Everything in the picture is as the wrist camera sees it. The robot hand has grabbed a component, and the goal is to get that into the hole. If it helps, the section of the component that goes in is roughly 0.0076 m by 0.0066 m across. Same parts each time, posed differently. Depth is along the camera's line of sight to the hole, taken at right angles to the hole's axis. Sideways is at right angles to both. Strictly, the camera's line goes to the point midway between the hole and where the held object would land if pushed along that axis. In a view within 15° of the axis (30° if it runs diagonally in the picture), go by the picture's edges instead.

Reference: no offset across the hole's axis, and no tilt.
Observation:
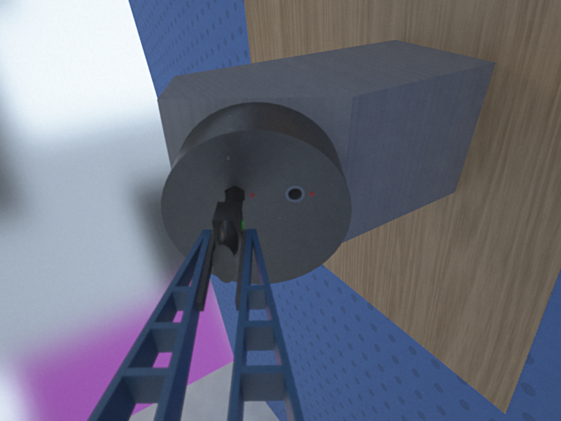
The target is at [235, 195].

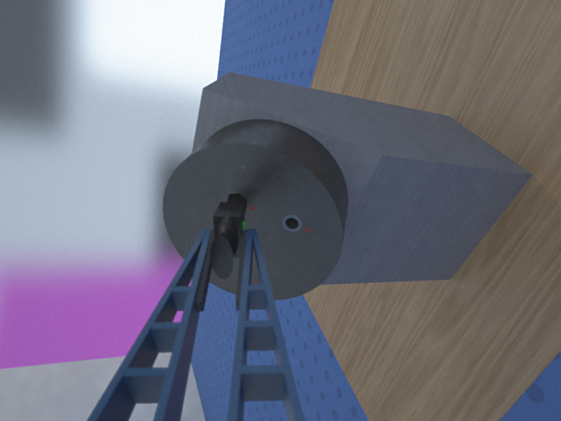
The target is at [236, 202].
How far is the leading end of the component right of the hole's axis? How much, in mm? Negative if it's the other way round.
0.7

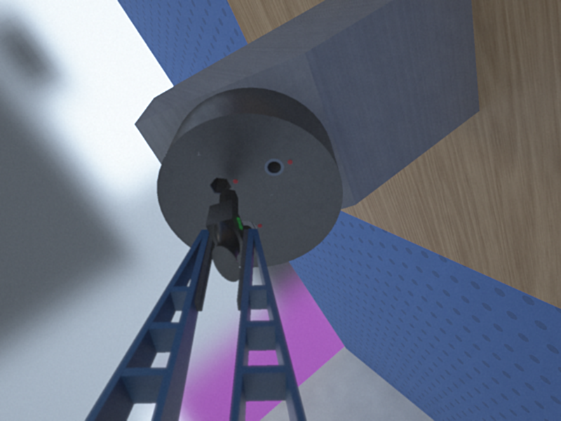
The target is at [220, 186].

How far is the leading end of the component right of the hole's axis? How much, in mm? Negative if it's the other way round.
4.1

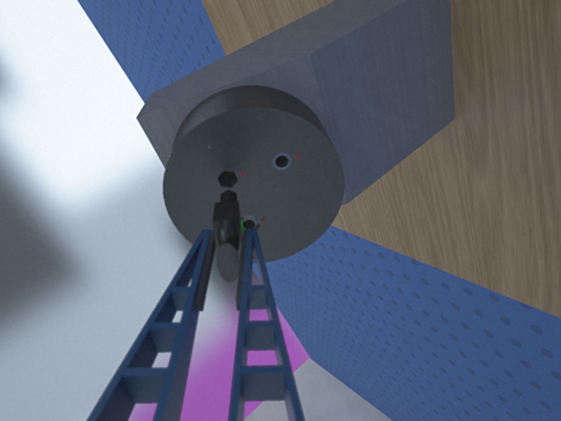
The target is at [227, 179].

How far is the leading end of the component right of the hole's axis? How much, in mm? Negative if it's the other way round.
0.6

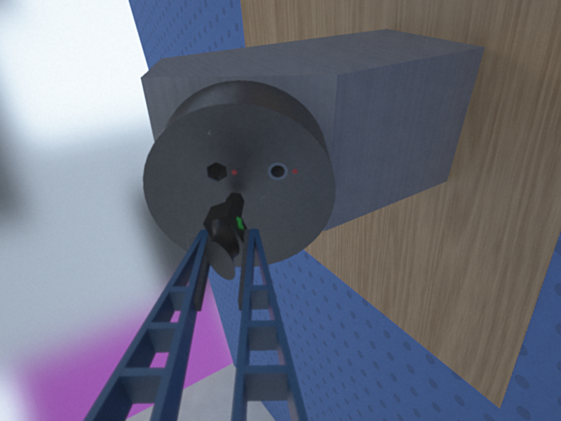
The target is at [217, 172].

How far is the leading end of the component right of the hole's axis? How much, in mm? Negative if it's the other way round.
9.5

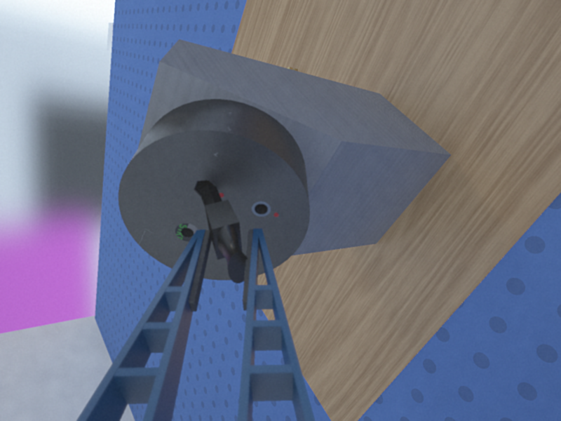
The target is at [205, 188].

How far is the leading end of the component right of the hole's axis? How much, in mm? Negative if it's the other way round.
1.5

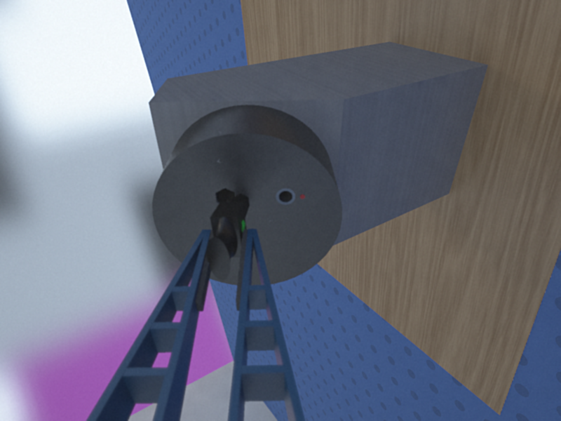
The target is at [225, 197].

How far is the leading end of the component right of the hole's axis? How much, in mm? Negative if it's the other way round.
6.5

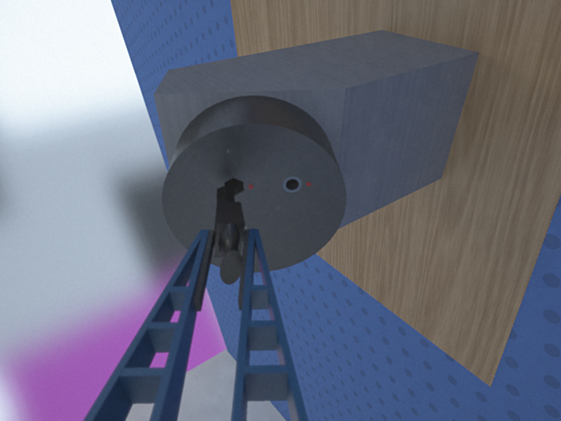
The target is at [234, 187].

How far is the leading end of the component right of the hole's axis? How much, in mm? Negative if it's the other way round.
-3.7
